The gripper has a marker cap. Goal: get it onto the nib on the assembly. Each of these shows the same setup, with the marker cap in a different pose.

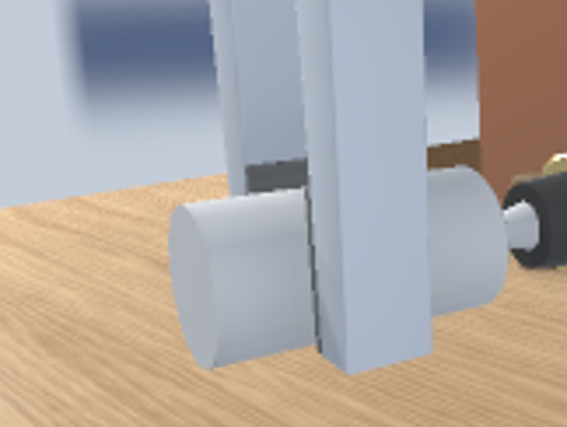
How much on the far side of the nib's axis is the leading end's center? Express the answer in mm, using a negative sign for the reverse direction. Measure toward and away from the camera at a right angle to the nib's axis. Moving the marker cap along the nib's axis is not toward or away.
0
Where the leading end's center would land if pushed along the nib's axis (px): (495,231)
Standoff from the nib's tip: 4 mm

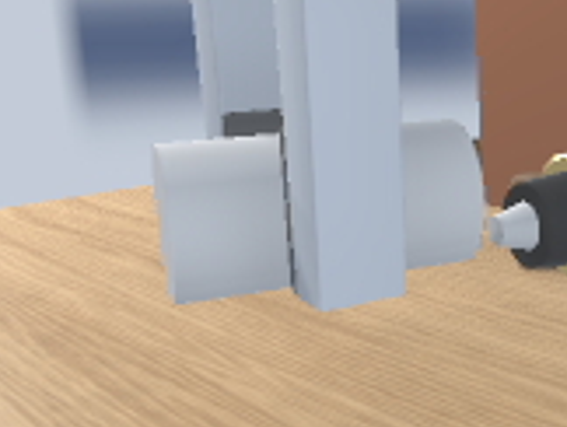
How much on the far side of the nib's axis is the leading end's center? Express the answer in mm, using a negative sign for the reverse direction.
-1
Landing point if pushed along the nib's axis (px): (491,185)
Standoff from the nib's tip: 5 mm

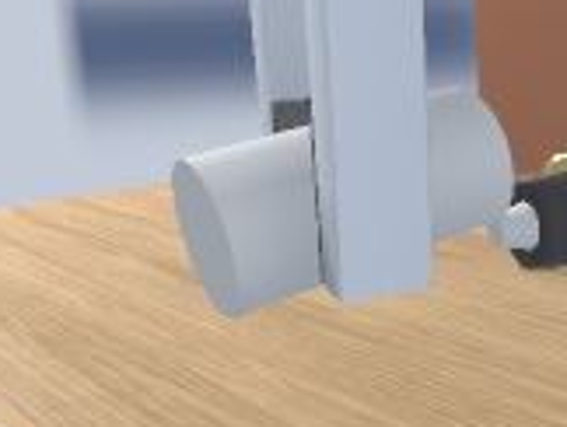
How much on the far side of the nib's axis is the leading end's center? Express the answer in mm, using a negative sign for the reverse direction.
-1
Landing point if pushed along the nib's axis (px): (487,152)
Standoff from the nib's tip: 2 mm

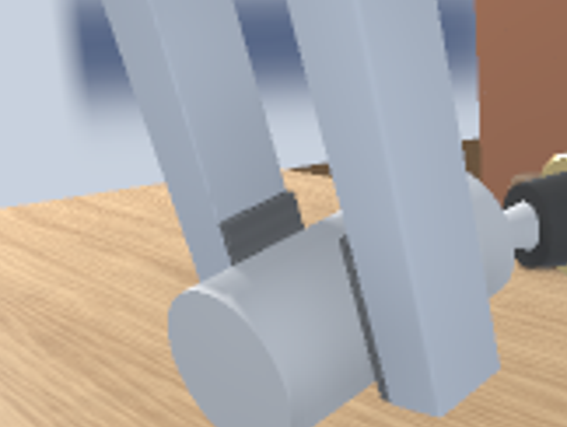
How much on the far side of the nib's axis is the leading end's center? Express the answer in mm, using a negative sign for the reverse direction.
-3
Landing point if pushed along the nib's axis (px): (505,222)
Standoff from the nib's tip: 7 mm

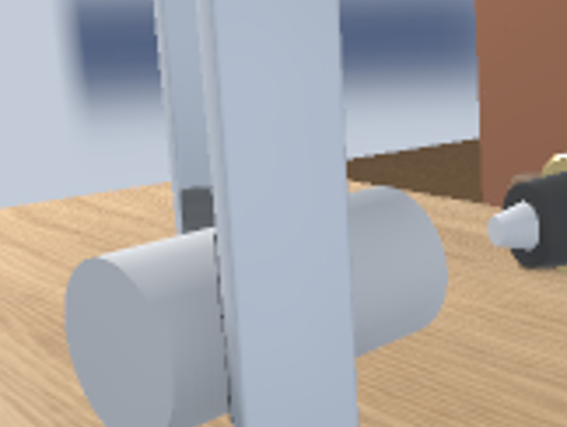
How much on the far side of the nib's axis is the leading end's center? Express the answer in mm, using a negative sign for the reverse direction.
-2
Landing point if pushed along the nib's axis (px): (503,238)
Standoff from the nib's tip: 16 mm

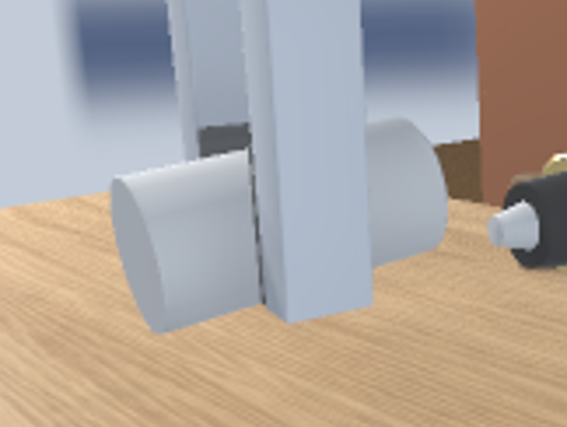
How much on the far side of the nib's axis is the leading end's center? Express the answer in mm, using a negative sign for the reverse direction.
+6
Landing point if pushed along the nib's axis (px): (462,176)
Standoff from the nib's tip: 8 mm
